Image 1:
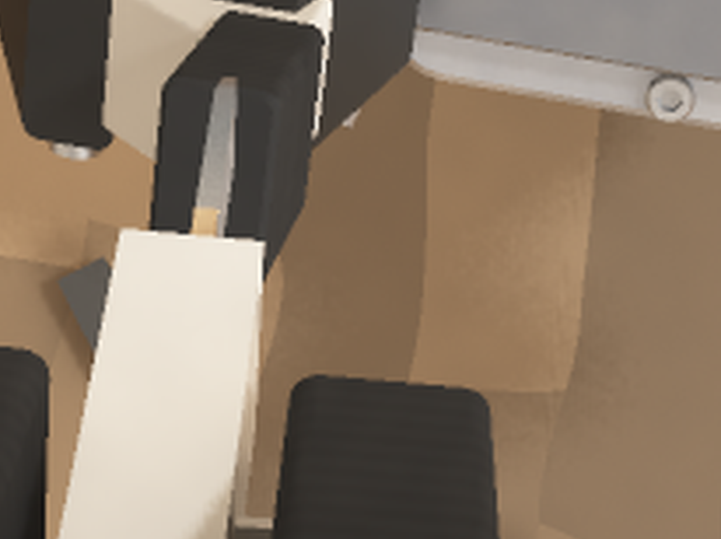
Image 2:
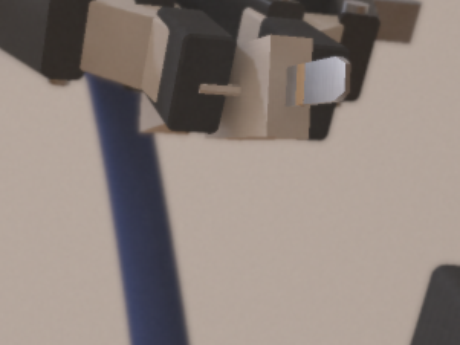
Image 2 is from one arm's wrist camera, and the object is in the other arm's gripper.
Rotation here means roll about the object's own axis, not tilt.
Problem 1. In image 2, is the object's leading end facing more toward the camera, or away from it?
toward
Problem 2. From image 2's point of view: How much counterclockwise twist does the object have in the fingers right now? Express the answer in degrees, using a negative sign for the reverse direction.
0.0
